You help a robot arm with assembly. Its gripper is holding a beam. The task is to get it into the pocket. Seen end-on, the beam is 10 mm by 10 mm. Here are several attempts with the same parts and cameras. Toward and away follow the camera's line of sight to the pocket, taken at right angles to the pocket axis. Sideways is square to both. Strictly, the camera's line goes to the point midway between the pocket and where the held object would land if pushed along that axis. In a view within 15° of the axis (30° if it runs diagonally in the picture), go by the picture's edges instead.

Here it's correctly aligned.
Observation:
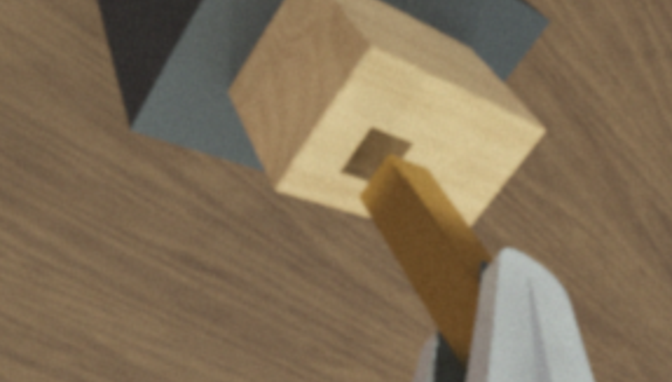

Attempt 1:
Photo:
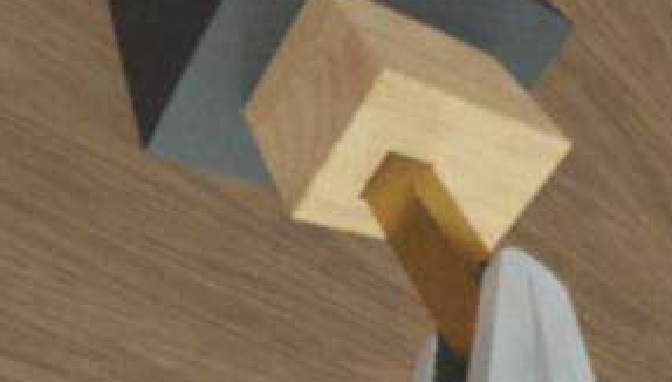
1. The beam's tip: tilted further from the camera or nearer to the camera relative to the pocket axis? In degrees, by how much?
0°
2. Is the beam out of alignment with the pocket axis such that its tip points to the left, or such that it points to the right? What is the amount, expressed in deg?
0°
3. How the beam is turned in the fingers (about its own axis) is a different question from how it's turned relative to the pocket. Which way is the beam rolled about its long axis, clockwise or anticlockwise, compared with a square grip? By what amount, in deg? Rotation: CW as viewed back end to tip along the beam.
3° anticlockwise
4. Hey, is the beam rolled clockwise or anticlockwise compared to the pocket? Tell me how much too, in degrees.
0°
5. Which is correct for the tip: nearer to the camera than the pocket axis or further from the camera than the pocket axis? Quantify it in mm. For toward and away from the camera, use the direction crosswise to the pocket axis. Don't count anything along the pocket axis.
0.1 mm further
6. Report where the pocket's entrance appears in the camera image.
[396, 180]

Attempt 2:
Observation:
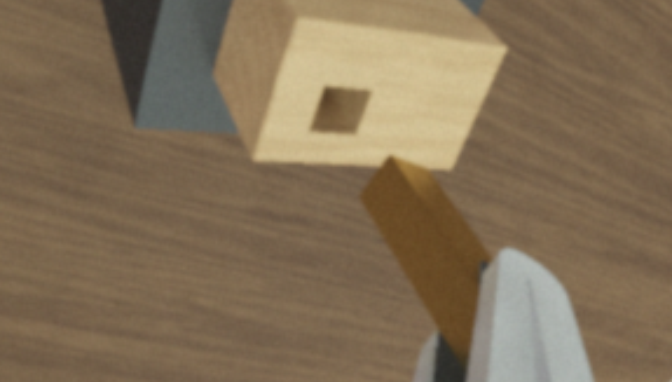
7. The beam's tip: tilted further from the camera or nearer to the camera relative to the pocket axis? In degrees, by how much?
0°
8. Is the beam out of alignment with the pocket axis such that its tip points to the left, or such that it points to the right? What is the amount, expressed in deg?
0°
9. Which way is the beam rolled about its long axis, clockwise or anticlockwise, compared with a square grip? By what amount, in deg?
0°
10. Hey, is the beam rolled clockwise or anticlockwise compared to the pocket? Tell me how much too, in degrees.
16° clockwise
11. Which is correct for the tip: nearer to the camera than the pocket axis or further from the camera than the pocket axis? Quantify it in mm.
1.1 mm further
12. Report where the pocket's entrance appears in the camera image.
[340, 111]
